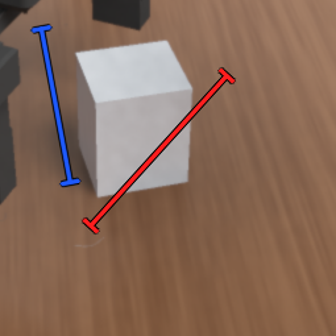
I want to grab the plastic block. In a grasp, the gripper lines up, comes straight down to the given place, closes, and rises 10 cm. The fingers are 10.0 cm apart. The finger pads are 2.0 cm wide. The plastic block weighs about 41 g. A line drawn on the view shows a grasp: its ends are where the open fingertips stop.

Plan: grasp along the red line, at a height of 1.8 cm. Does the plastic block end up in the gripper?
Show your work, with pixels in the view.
Open fingertips: (90, 225) and (226, 75)
Way in: clear.
The fingers overlap it by 2.5 cm from their tips.
They meet a corner or a slope.
That's too steep for friction to hold.
Answer: No
